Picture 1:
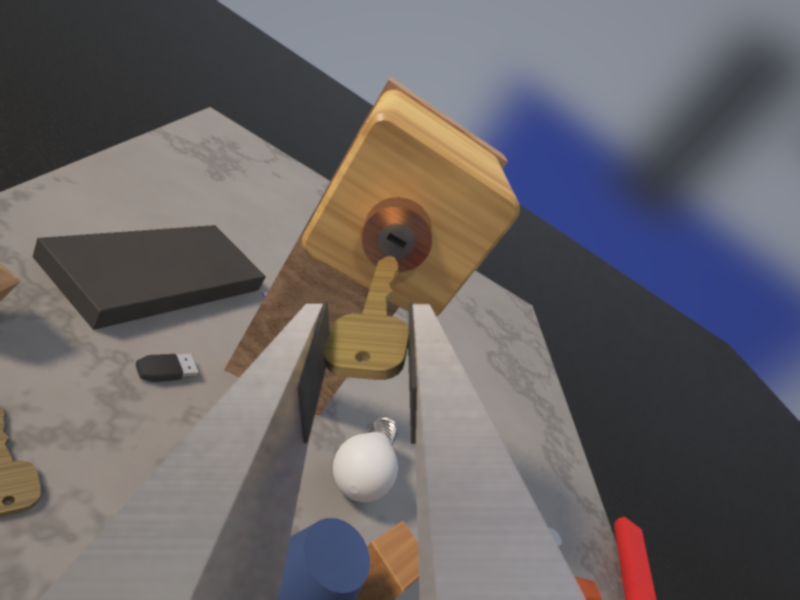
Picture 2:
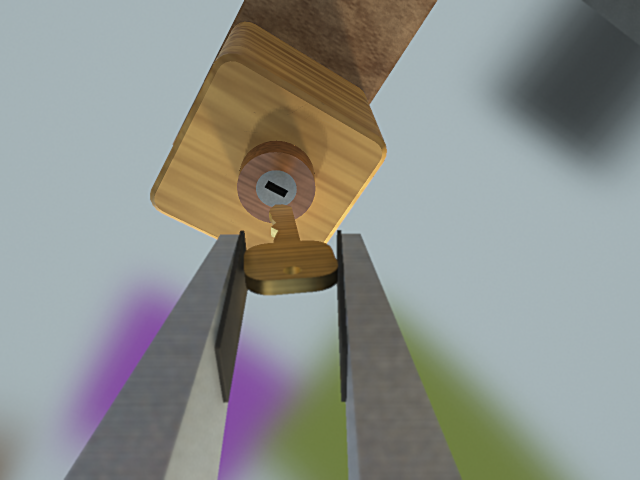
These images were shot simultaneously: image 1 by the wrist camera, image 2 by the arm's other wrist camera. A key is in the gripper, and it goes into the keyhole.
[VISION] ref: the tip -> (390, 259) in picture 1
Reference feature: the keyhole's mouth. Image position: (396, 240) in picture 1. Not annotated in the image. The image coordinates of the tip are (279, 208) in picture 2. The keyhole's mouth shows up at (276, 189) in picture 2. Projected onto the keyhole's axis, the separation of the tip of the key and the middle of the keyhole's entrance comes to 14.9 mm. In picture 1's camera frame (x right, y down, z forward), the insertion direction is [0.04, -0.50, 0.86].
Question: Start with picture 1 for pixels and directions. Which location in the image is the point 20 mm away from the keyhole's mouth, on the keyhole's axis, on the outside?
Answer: (393, 265)
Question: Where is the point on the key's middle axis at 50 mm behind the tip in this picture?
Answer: (361, 368)
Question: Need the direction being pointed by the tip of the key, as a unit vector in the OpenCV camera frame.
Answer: [0.13, -0.61, 0.78]
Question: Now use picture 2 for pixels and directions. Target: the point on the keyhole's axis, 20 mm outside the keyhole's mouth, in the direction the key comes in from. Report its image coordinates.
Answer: (274, 218)
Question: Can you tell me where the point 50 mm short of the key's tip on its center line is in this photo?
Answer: (293, 282)
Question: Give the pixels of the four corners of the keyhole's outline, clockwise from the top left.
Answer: (268, 180), (288, 190), (284, 197), (264, 187)
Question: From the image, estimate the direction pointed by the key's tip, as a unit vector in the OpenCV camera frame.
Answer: [-0.13, -0.37, 0.92]
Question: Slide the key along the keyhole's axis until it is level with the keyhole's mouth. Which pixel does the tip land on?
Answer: (280, 187)
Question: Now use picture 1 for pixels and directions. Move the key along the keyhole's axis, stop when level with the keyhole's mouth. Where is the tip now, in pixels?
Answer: (393, 242)
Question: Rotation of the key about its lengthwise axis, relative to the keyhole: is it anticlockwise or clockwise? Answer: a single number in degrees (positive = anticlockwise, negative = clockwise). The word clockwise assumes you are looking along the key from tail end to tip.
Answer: 32
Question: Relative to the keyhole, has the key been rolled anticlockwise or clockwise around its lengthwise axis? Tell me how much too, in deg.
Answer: anticlockwise, 32°
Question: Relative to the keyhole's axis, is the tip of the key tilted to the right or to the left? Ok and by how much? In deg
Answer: right, 4°
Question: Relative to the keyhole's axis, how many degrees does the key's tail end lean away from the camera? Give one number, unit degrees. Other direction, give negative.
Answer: 8
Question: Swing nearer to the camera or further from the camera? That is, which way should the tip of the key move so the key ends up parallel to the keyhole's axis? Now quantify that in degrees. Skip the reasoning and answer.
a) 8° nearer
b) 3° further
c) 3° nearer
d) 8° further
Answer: d
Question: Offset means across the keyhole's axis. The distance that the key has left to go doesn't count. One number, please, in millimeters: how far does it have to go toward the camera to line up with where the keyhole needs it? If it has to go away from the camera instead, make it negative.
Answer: +0.6 mm
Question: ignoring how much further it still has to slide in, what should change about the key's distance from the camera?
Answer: make it closer
